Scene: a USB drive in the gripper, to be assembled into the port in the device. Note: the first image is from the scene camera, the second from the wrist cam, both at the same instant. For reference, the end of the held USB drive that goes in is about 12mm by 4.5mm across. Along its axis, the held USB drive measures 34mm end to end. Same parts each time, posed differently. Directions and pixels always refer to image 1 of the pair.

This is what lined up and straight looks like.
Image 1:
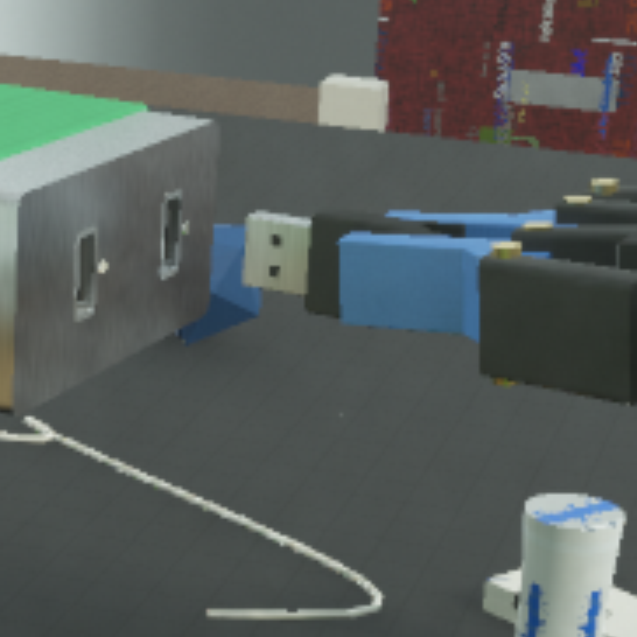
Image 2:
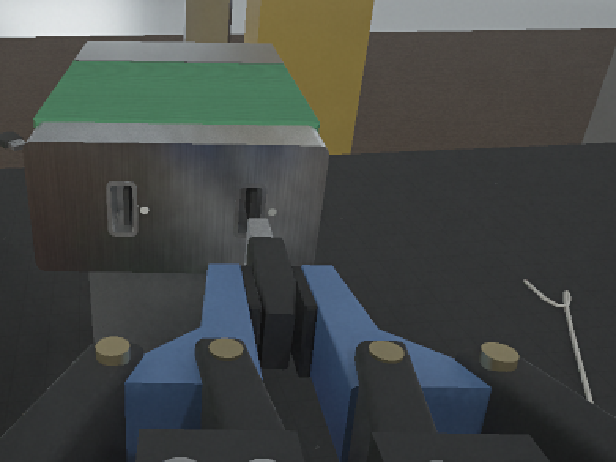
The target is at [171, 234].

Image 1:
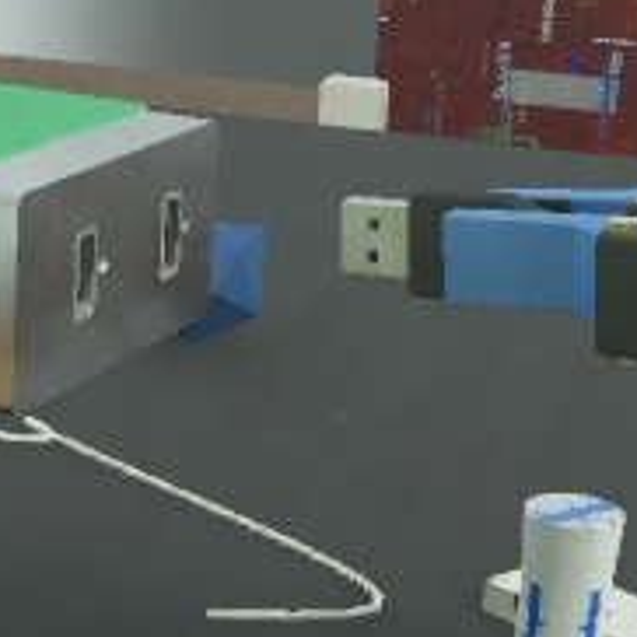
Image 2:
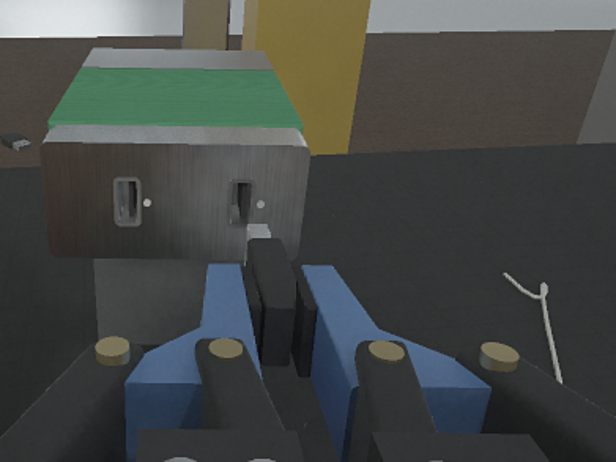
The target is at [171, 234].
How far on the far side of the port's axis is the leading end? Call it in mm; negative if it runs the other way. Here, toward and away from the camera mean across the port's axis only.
-1.1
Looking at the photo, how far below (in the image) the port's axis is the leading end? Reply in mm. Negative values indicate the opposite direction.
-4.8

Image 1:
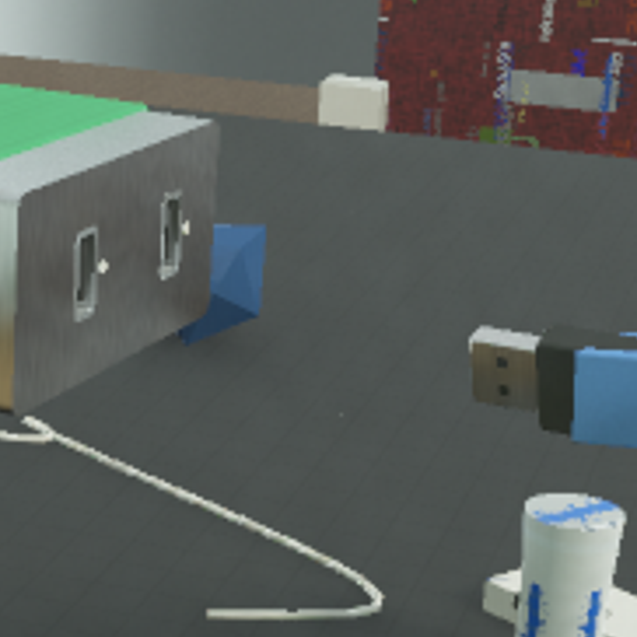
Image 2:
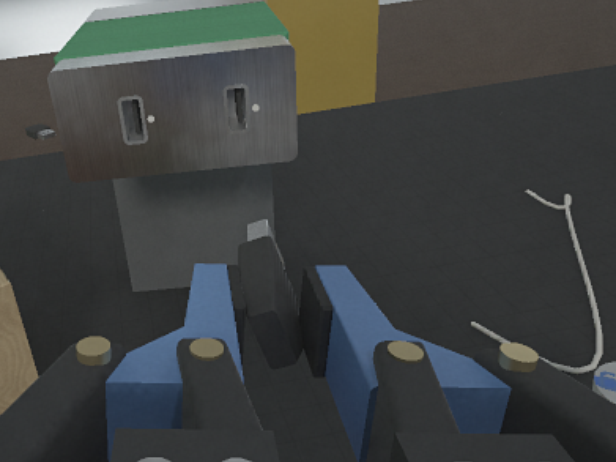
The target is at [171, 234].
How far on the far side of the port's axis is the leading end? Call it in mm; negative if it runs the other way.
4.8
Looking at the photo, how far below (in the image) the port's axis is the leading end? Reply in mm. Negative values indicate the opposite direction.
12.3

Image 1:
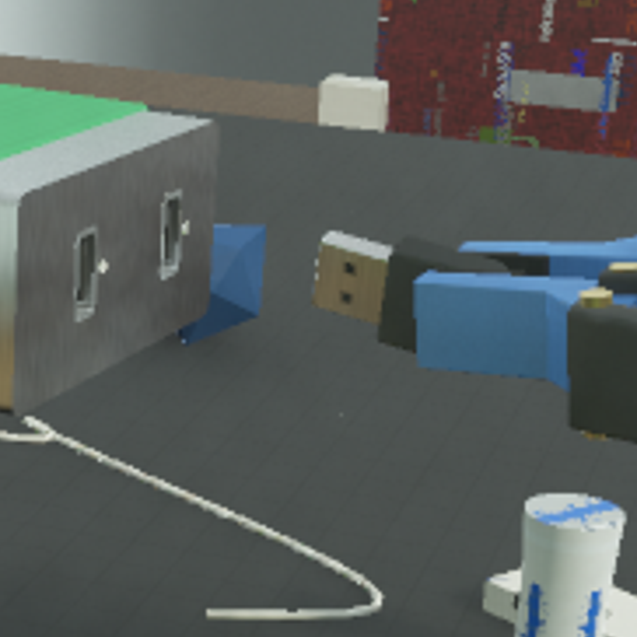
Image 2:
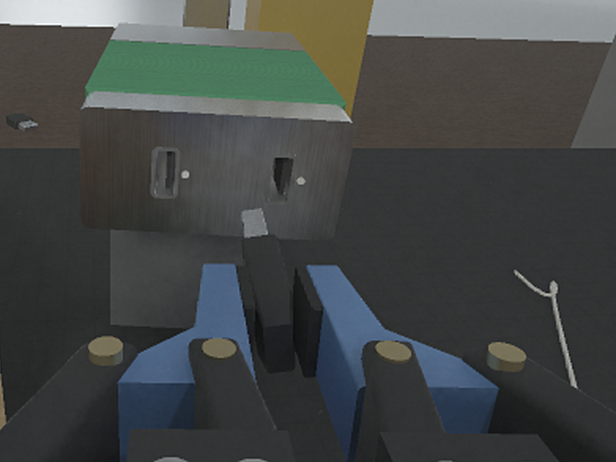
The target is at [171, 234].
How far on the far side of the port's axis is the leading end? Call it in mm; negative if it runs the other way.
-10.8
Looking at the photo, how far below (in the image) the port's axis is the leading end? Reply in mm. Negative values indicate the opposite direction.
1.2
